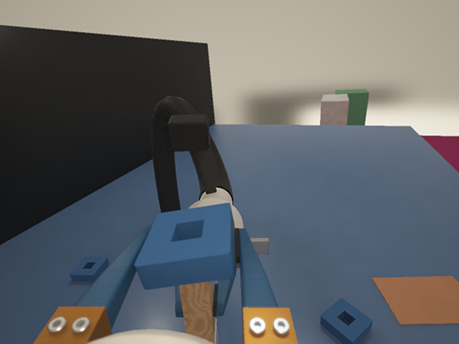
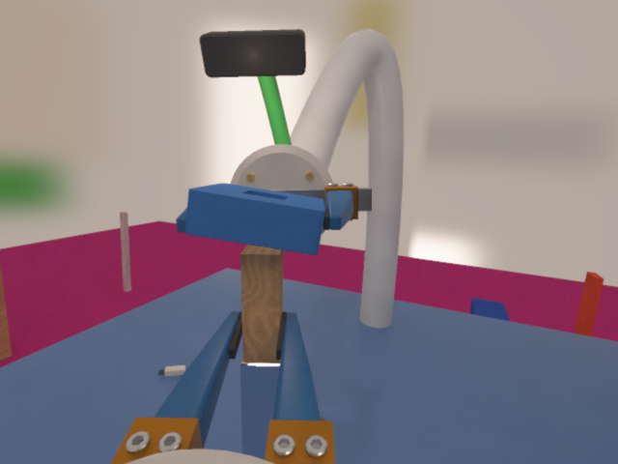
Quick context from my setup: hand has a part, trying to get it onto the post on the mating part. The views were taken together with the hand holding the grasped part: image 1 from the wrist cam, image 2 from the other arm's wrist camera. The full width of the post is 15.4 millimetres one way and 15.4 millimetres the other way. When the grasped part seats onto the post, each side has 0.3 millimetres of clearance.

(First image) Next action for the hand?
Swing the part's back end 8 deg right, pivoting on its leading end. Shift the part 0.9 mm left and 5.9 mm to the near side. Then guide it straight on.
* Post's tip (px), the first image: [195, 272]
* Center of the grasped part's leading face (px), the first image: [194, 252]
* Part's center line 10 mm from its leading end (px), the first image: [190, 237]
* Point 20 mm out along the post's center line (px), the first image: [192, 242]
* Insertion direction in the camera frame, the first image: [0.03, 0.92, 0.39]
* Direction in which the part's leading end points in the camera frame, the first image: [0.18, 0.90, 0.39]
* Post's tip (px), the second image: [262, 249]
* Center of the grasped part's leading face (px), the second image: [261, 232]
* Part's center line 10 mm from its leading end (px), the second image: [264, 207]
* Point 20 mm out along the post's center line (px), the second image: [262, 201]
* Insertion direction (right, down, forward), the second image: [-0.01, 0.98, 0.19]
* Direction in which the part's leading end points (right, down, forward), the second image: [-0.16, 0.97, 0.18]
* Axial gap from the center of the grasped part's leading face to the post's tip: 8.4 mm
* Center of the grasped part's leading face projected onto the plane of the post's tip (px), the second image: [261, 253]
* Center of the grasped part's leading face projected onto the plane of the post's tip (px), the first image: [196, 264]

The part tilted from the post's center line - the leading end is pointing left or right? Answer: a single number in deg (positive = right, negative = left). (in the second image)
-8

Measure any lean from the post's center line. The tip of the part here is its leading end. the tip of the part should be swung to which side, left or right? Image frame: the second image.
right
